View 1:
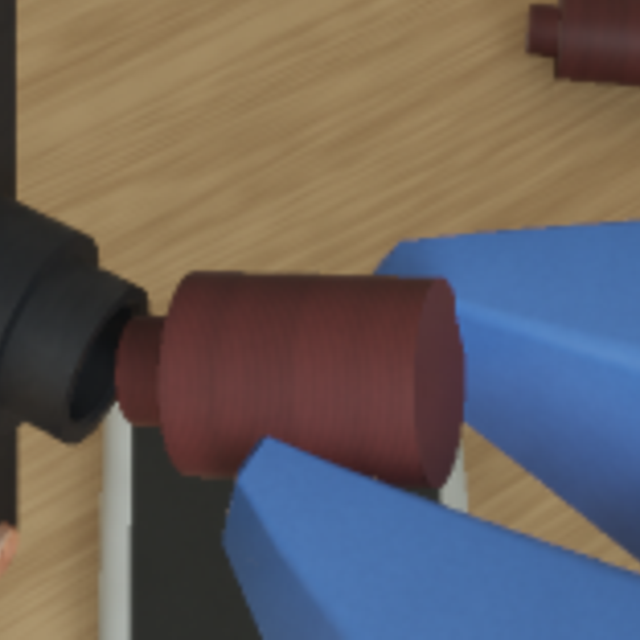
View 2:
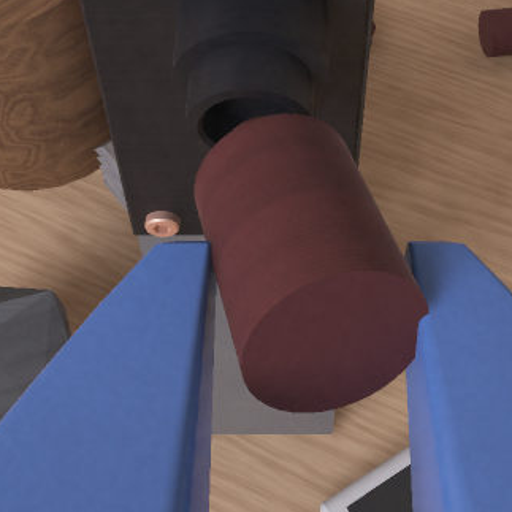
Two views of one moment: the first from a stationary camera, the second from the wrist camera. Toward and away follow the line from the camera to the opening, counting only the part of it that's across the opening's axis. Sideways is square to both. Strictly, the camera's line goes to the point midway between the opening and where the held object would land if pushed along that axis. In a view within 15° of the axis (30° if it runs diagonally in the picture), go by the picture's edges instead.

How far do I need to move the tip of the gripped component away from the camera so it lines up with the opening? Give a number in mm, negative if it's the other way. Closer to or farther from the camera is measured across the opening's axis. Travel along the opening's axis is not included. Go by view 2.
-0.6
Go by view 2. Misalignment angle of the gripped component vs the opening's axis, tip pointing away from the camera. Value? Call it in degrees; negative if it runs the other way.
+17
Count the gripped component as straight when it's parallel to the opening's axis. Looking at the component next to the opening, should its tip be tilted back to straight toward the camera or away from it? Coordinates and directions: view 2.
Its tip should be tilted back toward the camera.
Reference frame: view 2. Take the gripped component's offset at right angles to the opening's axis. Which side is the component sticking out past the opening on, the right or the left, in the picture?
right
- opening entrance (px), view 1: (105,365)
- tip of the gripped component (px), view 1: (134,370)
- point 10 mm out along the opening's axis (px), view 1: (209,417)
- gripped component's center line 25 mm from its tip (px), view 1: (422,381)
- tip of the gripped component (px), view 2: (261,147)
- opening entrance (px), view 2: (249,129)
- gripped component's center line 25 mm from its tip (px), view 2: (332,330)
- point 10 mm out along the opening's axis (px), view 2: (246,210)
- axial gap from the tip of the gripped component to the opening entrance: 2.0 mm
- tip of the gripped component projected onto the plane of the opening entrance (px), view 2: (261,132)
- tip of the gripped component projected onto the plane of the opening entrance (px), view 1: (113,359)
